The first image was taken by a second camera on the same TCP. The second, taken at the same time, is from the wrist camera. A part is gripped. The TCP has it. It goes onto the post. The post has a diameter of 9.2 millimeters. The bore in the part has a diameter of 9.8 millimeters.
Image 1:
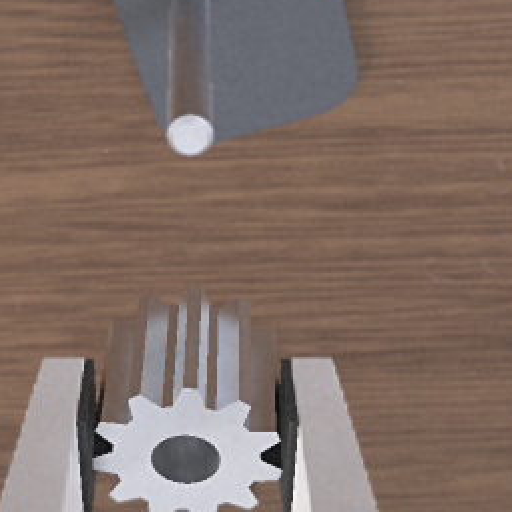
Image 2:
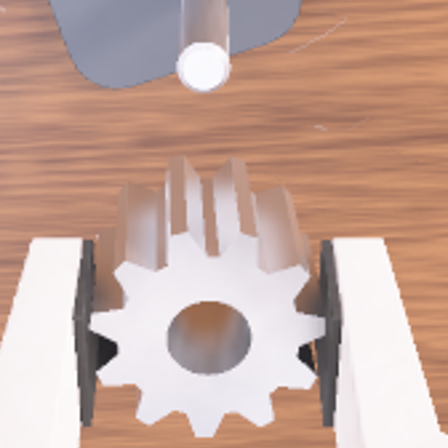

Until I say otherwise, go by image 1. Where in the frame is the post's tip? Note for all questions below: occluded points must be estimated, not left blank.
(190, 138)

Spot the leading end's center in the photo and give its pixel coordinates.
(191, 356)

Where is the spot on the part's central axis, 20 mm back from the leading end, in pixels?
(186, 448)

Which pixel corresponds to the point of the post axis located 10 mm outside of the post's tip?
(190, 164)

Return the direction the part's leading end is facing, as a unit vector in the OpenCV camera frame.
[0.04, -0.71, 0.71]

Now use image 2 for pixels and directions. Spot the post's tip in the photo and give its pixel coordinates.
(203, 69)

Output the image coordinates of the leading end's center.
(202, 252)

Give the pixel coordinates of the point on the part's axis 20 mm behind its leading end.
(208, 329)

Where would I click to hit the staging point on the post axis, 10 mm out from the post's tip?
(203, 89)

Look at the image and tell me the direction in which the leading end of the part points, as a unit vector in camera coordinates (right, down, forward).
[-0.04, -0.49, 0.87]

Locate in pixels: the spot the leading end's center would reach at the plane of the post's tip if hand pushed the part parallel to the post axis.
(203, 78)

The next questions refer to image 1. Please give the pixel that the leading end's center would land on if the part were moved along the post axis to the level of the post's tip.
(190, 131)

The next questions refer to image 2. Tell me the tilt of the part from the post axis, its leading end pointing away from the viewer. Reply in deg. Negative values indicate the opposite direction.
0.1

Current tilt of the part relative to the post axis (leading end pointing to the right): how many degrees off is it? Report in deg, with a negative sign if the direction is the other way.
-2.1

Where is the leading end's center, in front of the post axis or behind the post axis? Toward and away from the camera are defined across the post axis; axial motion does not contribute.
Behind

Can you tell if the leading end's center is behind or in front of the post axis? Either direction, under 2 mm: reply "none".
none

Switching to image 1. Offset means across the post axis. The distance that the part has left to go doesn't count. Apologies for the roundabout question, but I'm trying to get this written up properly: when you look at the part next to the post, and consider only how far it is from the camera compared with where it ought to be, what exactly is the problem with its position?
It's too close to the camera

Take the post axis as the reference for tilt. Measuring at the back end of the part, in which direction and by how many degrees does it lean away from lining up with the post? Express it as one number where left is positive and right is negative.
+2.1°

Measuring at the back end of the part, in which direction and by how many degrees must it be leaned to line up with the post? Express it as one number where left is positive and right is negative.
-2.1°
